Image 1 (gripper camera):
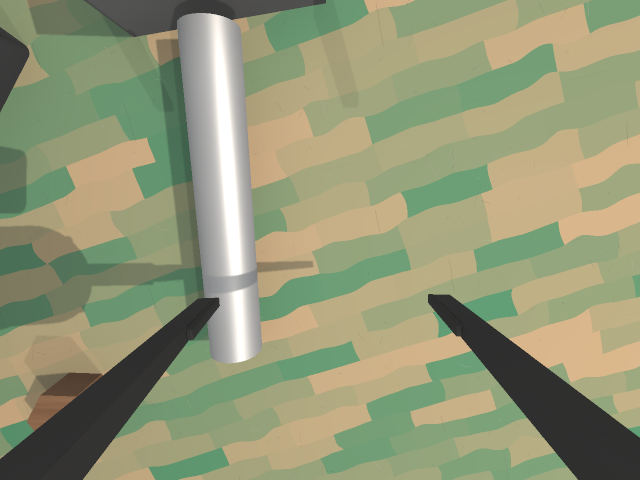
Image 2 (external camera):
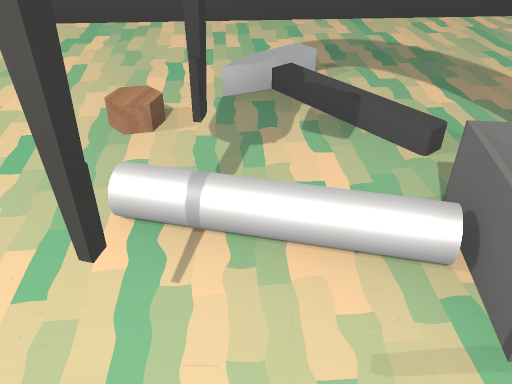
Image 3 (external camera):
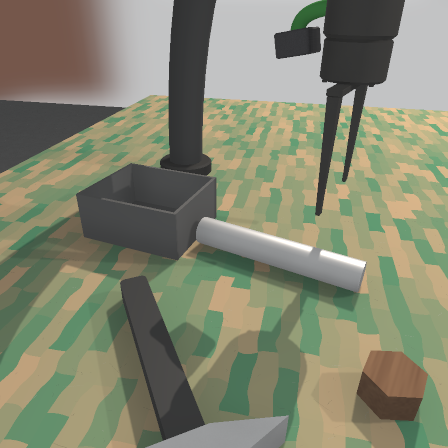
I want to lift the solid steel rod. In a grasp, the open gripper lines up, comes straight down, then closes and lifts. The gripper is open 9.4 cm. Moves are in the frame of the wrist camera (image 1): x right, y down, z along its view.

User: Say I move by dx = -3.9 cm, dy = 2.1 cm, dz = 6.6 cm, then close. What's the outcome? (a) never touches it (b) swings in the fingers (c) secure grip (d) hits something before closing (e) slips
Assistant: b

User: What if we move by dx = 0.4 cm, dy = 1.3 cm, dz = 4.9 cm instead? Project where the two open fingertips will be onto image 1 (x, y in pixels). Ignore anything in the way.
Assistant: (251, 306) and (406, 304)

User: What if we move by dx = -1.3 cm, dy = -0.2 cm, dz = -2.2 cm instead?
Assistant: (169, 308) and (414, 304)

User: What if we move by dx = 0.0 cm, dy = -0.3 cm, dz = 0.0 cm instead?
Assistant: (219, 294) and (427, 291)

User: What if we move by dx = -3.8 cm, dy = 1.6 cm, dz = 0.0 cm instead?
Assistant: (135, 337) and (343, 334)
